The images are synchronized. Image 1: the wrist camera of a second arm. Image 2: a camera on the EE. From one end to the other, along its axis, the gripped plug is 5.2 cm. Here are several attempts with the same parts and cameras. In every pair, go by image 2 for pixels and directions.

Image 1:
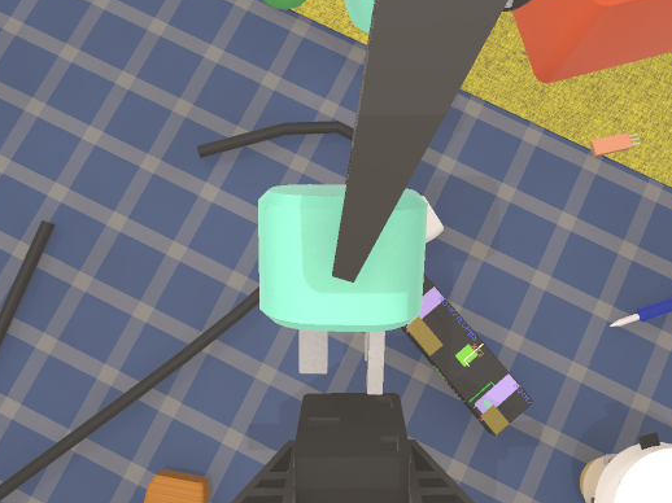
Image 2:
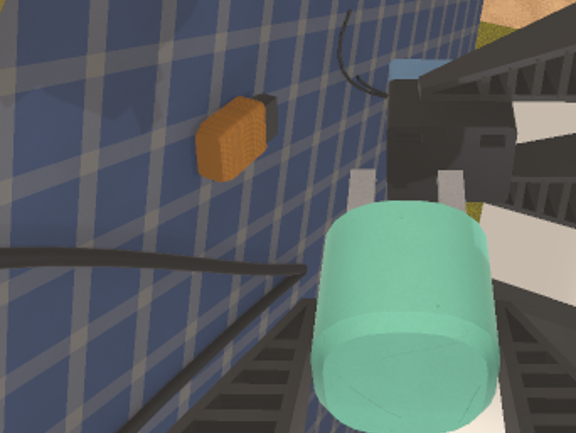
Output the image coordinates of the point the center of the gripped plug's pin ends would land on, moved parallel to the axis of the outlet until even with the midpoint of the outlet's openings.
(406, 174)
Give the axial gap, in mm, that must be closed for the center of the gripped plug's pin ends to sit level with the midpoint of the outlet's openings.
9.2 mm

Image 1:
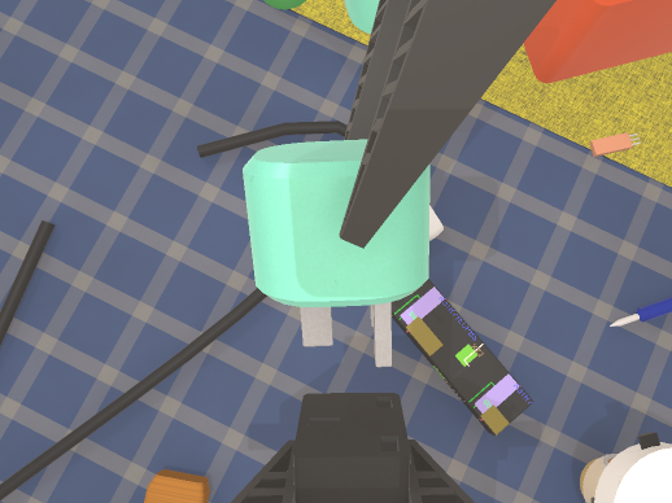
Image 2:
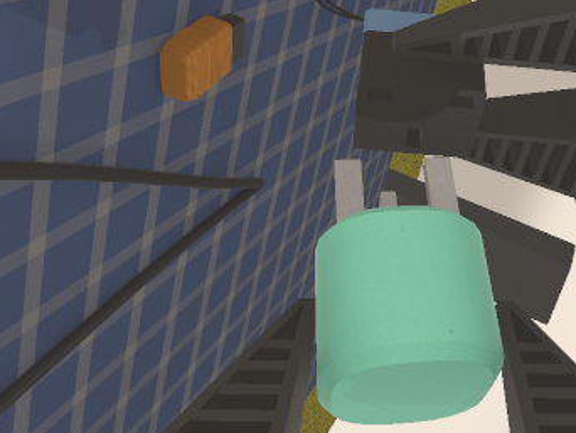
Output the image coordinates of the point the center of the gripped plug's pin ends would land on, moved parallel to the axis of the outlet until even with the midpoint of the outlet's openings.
(391, 122)
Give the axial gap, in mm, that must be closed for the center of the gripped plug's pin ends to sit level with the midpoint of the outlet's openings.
20.2 mm

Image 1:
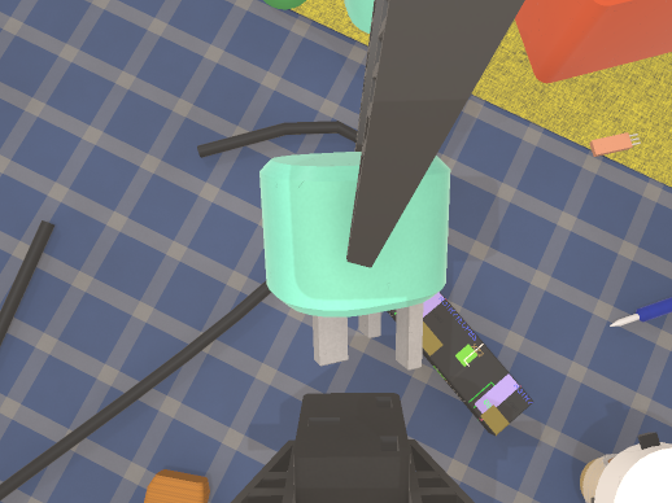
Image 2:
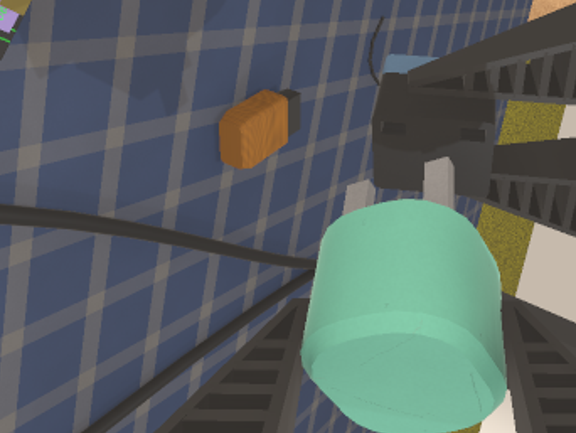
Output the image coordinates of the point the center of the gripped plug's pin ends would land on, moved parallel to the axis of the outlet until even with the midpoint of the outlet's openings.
(421, 152)
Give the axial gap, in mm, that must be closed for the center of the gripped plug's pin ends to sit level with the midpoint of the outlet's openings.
18.0 mm

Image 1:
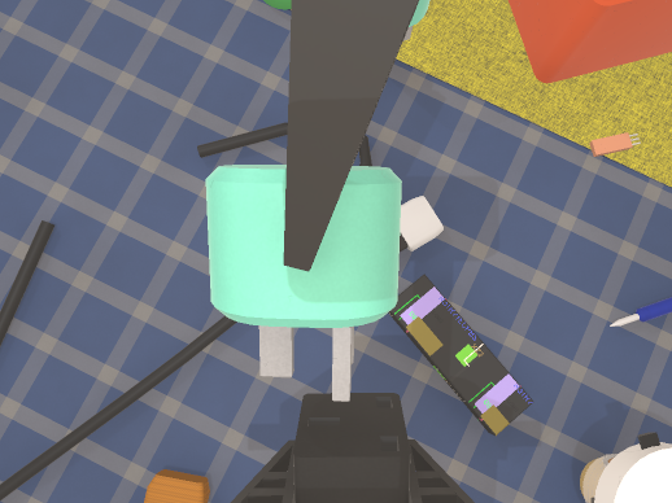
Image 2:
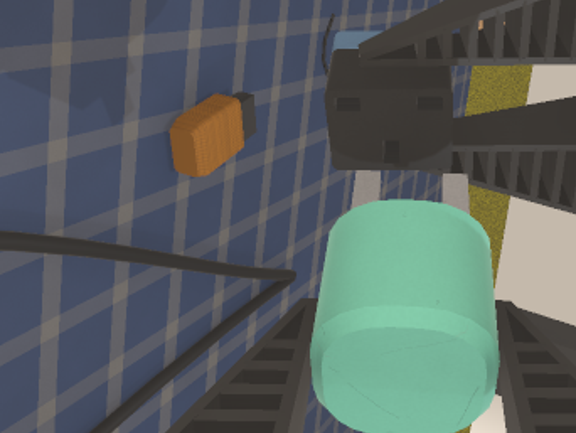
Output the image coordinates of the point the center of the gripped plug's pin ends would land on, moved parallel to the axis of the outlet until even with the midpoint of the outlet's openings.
(411, 161)
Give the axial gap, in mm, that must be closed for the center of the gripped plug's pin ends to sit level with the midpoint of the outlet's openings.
16.0 mm

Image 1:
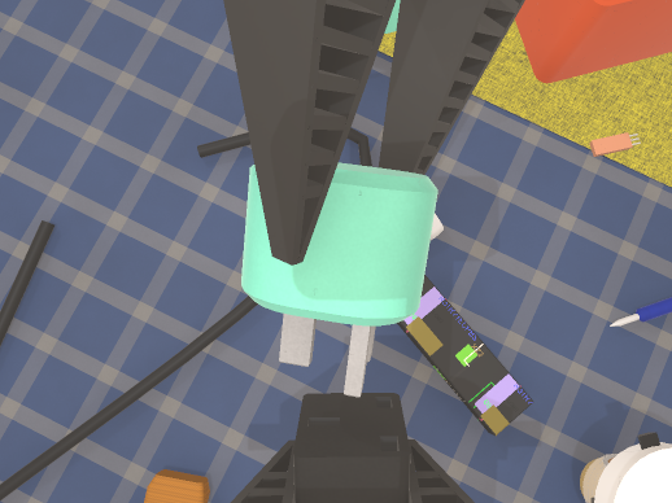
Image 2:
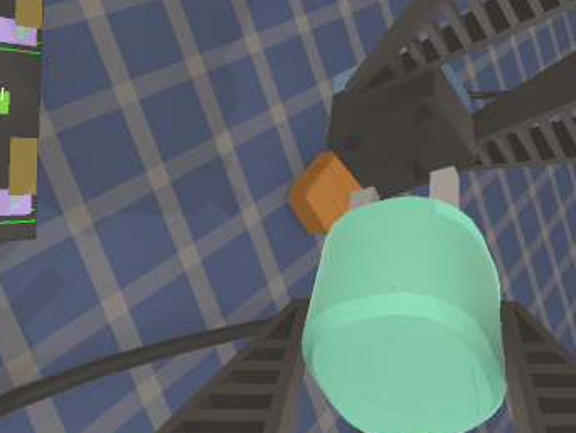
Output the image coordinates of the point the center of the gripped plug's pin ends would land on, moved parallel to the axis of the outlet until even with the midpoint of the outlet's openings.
(417, 167)
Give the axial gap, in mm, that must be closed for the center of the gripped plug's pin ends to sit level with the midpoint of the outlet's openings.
16.3 mm

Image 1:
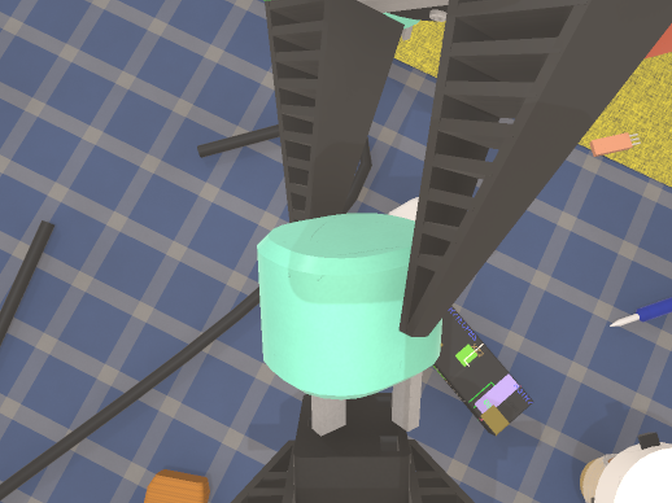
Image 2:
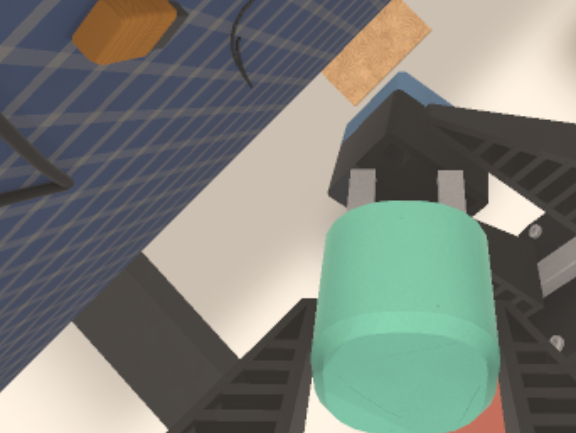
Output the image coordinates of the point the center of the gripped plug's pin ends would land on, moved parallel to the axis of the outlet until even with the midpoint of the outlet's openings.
(406, 197)
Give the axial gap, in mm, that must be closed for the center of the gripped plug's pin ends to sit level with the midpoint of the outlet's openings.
1.0 mm
